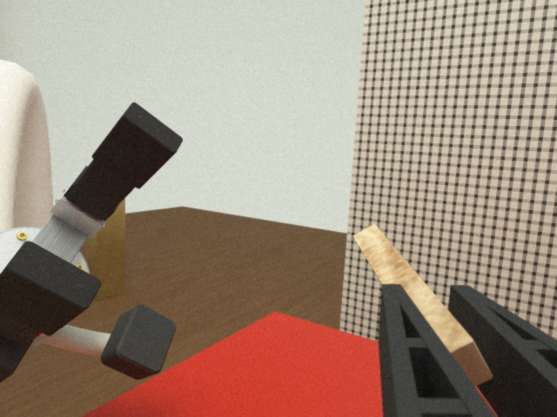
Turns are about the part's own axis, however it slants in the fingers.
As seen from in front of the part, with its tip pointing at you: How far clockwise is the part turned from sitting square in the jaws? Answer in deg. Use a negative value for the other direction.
32
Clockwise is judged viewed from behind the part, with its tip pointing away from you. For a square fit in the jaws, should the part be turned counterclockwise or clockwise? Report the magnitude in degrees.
32° clockwise
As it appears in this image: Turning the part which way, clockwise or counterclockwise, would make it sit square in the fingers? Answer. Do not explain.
clockwise
